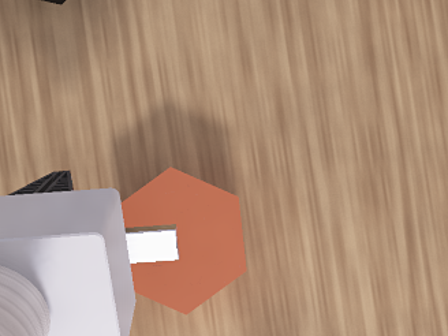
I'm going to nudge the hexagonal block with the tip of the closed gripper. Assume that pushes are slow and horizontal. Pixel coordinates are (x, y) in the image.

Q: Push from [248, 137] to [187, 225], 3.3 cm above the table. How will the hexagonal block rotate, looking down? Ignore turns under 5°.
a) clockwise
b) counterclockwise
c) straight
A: c
